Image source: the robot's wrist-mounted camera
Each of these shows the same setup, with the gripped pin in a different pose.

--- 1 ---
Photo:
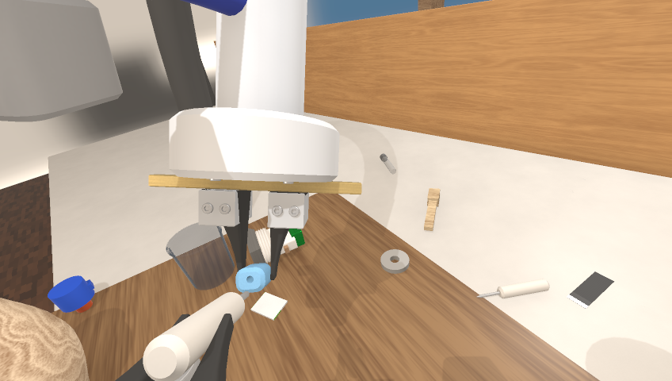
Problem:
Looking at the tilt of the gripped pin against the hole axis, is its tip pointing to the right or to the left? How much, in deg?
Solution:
0°
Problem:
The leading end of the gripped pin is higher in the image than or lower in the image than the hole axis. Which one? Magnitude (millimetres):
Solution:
Lower, 5.7 mm
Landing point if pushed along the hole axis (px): [249, 291]
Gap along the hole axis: 0.7 mm

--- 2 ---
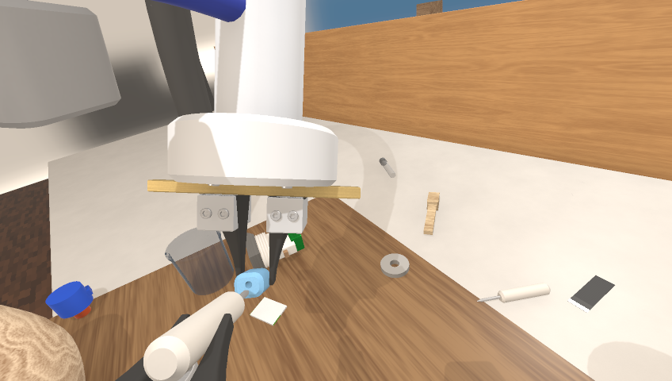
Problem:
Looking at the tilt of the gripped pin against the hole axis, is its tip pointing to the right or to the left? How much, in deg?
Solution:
0°
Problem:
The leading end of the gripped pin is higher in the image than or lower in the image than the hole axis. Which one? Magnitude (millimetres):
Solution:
Lower, 2.7 mm
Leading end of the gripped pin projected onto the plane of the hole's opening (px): [248, 290]
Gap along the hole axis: 0.2 mm

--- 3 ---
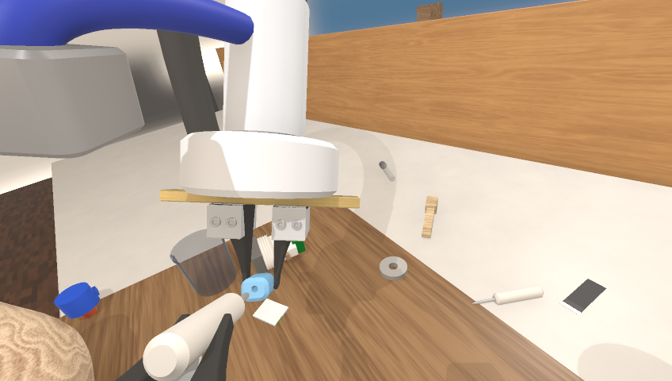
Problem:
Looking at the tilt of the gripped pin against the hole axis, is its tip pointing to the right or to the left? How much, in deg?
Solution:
0°
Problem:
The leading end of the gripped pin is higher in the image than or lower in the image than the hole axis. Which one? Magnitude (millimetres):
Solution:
0.0 mm
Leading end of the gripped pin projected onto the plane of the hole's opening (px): [254, 289]
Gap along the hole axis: 9.9 mm

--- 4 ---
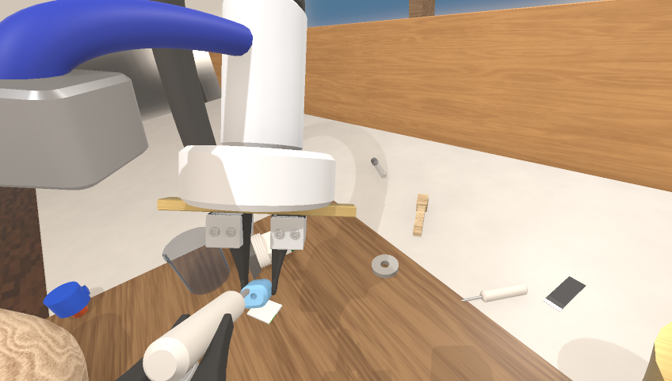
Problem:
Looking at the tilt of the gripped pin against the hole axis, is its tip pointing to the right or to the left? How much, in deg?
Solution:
Right, 2°
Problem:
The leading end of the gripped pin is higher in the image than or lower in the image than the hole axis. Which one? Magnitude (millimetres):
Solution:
Higher, 7.0 mm
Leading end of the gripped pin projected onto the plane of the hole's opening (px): [256, 282]
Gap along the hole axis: 14.0 mm

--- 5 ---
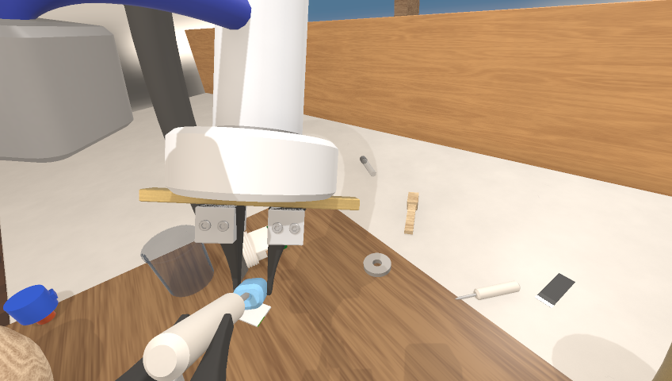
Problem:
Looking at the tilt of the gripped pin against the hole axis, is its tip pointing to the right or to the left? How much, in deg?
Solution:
Right, 5°
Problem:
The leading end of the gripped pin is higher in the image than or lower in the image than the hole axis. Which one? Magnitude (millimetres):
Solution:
Higher, 1.6 mm
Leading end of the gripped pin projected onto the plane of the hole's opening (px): [248, 293]
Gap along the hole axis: 0.2 mm

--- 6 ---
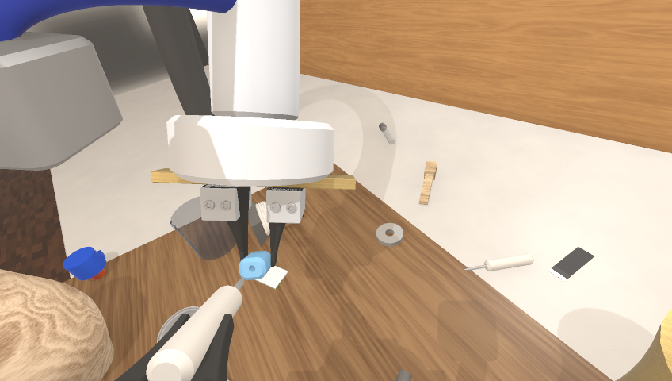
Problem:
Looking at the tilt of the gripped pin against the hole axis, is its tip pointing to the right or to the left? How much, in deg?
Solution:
Left, 3°
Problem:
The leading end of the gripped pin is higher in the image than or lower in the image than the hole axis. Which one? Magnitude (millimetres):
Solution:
Lower, 0.9 mm
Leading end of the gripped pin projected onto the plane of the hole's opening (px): [252, 270]
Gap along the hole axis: 13.6 mm

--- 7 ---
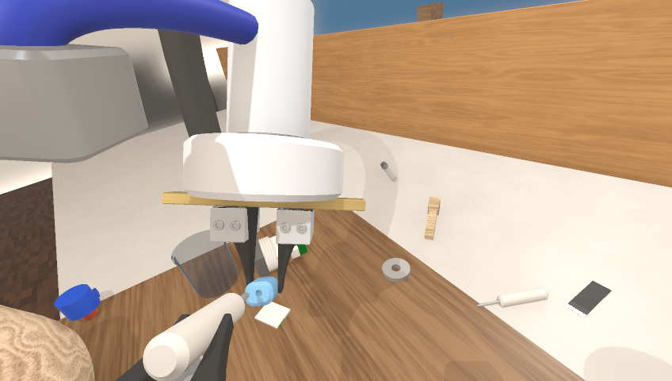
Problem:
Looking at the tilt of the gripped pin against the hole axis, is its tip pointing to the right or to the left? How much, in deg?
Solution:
0°
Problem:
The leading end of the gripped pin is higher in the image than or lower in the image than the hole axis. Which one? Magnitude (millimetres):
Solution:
Higher, 1.6 mm
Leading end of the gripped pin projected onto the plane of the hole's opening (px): [253, 290]
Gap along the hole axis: 7.5 mm

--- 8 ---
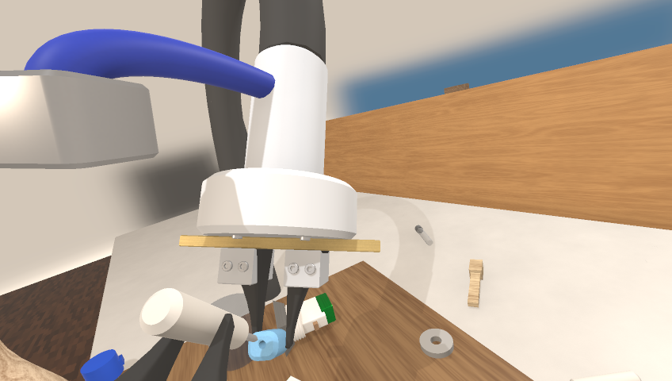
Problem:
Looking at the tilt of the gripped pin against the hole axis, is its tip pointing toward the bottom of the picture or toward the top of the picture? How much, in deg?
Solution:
Down, 11°
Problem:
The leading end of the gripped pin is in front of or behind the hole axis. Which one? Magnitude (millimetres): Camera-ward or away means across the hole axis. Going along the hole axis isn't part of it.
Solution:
Behind, 1.4 mm
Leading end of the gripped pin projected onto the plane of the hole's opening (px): [258, 339]
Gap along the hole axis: 1.1 mm
